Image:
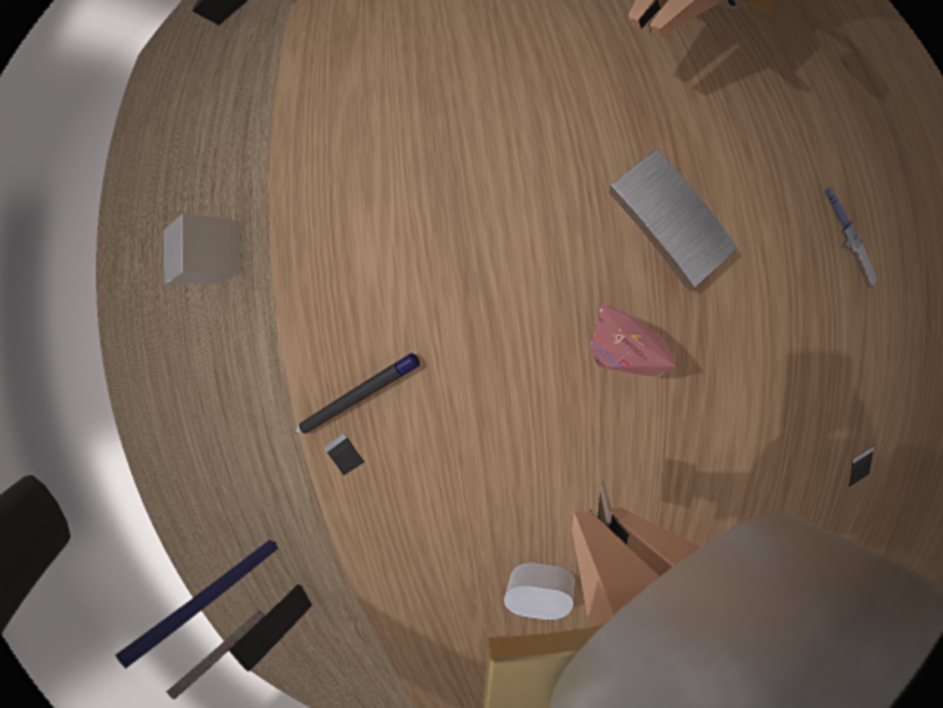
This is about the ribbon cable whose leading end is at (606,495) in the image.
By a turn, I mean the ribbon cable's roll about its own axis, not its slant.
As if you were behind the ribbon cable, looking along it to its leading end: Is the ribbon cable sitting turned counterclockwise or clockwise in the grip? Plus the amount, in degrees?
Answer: 17° counterclockwise
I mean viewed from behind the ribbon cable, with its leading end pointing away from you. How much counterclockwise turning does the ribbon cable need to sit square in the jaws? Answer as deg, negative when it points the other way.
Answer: -17
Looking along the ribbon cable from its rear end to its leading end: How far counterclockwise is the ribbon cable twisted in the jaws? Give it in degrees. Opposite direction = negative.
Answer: 17
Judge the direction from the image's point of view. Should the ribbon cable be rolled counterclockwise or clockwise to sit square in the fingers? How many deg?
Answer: 17° counterclockwise
